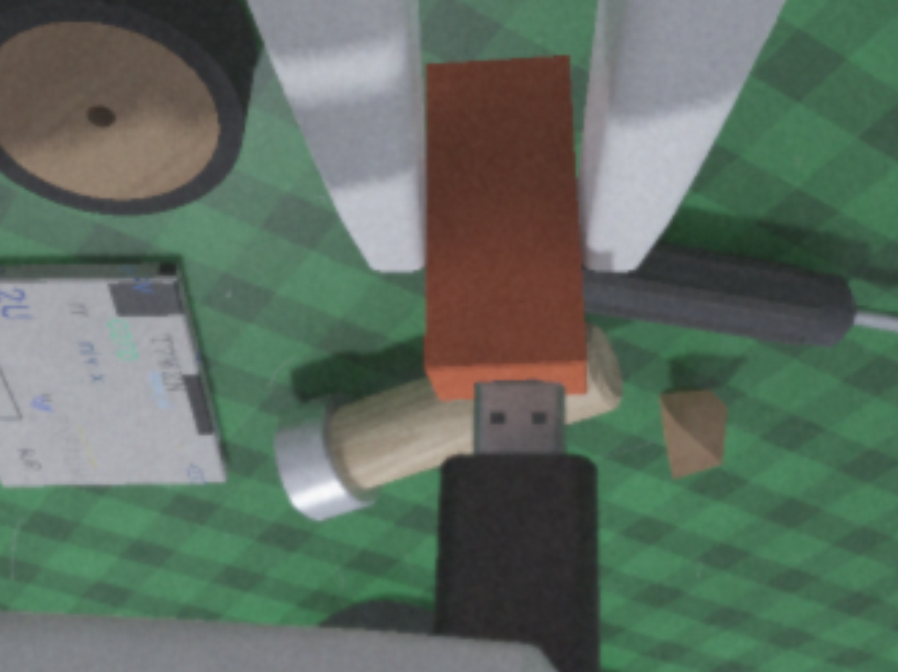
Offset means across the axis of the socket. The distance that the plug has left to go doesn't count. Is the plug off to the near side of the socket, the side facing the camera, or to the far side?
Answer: near

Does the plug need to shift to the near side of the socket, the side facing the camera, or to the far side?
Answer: far

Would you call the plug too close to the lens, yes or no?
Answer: Yes

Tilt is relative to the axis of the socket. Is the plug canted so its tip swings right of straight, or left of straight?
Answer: Right

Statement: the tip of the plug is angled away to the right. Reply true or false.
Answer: true

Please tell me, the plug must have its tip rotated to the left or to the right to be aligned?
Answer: To the left.

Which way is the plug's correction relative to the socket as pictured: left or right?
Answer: Left

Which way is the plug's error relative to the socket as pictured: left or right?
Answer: Right

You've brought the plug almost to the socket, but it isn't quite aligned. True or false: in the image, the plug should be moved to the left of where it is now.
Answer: True
